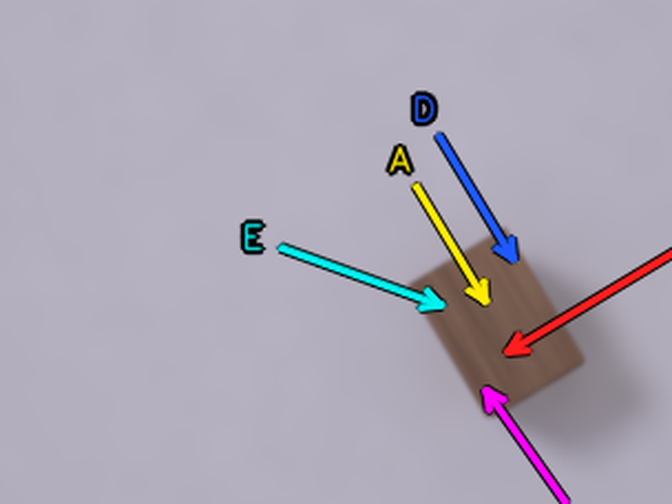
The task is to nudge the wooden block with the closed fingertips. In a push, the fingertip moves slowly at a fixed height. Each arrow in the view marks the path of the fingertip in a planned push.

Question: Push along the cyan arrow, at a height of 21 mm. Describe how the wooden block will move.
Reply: It slides along with almost no turn.

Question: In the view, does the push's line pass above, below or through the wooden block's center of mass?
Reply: Through it

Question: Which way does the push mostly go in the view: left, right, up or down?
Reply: right

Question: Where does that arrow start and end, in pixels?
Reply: From (281, 247) to (440, 305)
